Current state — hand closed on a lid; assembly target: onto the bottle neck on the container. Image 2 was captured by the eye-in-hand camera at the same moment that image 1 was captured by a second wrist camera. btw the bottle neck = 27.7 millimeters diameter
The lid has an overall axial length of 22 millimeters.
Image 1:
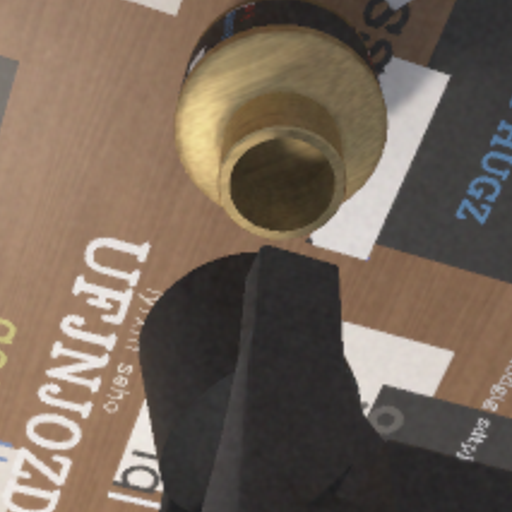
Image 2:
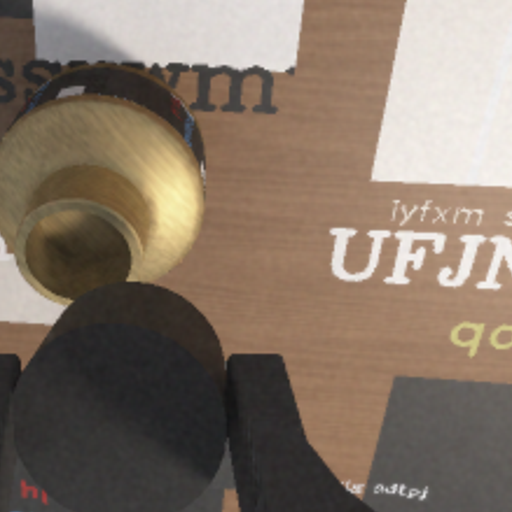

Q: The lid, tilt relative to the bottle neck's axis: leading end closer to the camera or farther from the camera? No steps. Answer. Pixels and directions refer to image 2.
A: Farther
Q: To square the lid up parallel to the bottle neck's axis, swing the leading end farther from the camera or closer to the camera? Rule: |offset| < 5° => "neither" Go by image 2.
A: Closer
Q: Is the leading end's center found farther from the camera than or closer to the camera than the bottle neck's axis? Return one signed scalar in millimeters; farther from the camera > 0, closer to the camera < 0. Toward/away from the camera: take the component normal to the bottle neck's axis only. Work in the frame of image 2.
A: 2.8
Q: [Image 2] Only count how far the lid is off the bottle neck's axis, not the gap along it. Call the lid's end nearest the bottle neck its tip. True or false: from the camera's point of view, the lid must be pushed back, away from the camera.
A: False
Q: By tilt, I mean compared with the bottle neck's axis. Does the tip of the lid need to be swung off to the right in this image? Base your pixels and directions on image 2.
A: No.
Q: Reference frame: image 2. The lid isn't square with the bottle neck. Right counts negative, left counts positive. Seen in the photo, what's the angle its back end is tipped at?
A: 5.1°
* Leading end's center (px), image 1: (228, 325)
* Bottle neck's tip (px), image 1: (282, 185)
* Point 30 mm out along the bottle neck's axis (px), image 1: (284, 286)
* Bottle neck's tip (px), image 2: (77, 257)
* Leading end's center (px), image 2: (133, 367)
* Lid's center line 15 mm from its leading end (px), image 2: (122, 405)
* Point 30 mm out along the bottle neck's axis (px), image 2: (49, 353)
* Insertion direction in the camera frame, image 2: [0.11, -0.50, 0.86]
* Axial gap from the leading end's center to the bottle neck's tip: 25.9 mm
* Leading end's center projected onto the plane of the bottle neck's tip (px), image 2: (145, 283)
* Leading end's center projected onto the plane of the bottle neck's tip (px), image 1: (235, 233)
